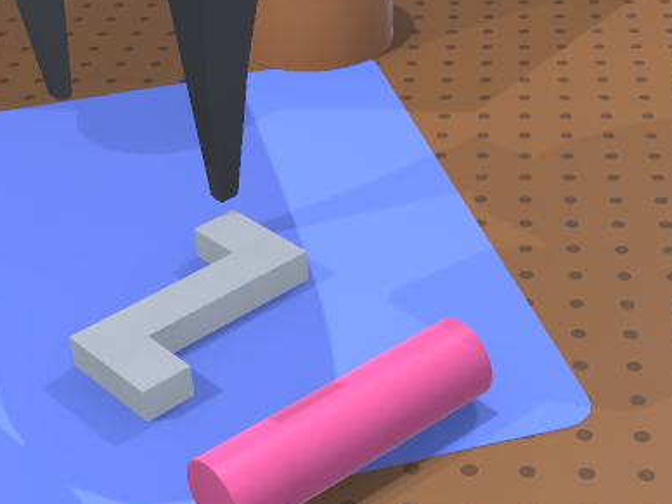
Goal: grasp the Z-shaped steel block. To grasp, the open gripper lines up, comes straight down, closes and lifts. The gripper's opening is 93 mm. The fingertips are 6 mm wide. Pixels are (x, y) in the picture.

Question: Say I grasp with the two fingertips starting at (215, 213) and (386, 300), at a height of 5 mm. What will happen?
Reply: It slips out as the fingers close.
